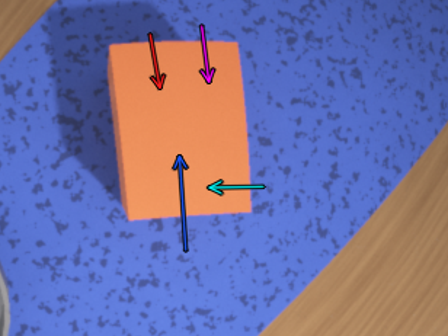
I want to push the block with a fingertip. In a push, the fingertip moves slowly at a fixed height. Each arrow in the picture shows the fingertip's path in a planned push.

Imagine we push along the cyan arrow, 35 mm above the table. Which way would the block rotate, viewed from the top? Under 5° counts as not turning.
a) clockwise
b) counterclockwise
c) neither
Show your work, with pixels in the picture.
The push goes from (263, 186) to (209, 187).
In the picture, it goes mostly left.
The center of mass is at (173, 131).
The push's line passes below the center of mass.
Pushing left, below the center of mass, turns it clockwise.
Answer: a
